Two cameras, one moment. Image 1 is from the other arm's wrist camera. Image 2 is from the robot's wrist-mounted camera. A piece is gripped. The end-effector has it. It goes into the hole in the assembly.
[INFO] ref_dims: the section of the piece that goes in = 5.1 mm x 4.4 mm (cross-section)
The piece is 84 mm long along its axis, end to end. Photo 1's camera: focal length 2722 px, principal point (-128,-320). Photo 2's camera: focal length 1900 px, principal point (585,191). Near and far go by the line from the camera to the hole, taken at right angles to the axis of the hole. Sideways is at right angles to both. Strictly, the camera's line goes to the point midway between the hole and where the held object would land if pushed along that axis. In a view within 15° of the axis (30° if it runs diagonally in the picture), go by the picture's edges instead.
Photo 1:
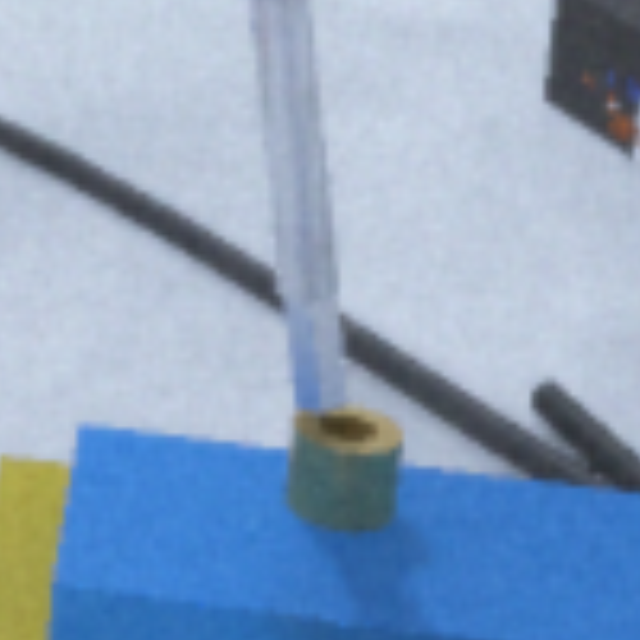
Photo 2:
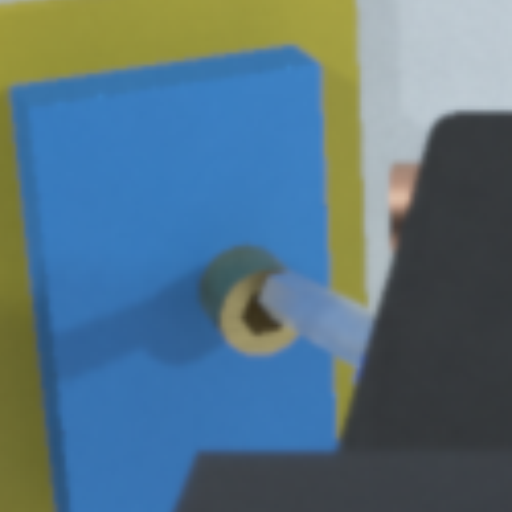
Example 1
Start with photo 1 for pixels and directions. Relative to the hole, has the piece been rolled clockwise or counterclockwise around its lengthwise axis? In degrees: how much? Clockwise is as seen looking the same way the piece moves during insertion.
0°

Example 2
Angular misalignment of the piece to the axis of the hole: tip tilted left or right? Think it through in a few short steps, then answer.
Tip at (321,402)
30 mm back along its center line: (285,63)
If it were straight, that would be at (355,64)
The difference has a component of 70.0 px left
At about 12.18 px/mm, that's 70.0 / 12.18 = 5.7 mm
Its rear end leans asin(5.7 / 30) = 11° that way, so its tip points right
=> right

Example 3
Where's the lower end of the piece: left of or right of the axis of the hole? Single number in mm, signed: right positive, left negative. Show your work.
Tip at (321,402), hole at (347,427)
Gap along the axis ≈ 1.4 mm
Pushed straight in, it lands at (320,417)
Its miss has a component of 28.5 px left
Scale that way ≈ 12.02 px/mm
Offset = 28.5 / 12.02 = 2.4 mm
=> -2.4

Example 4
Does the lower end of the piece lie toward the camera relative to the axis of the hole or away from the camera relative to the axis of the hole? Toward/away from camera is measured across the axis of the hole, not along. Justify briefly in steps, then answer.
Photo 1: tip at (321,402), hole at (347,427)
Photo 2: tip at (281,294), hole at (265,312)
Let g be the gap along the axis, d the offset away from photo 1's camera, and s the offset to the right in photo 1
s ≈ -2.4 mm
In photo 1 it looks 1.7 mm out along the axis: 0.91 g + 0.41 d = 1.7
In photo 2 it looks 2.4 mm across the axis (right is positive): 0.78 d - 0.62 s = 2.4
Solving: g = 1.3 mm, d = 1.2 mm
=> away
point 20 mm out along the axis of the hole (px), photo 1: (371,203)
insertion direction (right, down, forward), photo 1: [-0.07, 0.98, 0.17]
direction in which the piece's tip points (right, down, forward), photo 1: [0.12, 0.98, 0.14]
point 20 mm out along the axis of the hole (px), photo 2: (342,394)
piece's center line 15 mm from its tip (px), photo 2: (337,324)
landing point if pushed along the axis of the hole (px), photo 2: (277,289)

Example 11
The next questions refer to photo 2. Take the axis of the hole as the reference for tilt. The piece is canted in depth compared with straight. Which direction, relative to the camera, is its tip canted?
Away from the camera

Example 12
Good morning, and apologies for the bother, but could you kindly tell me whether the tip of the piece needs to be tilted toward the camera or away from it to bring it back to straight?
Toward
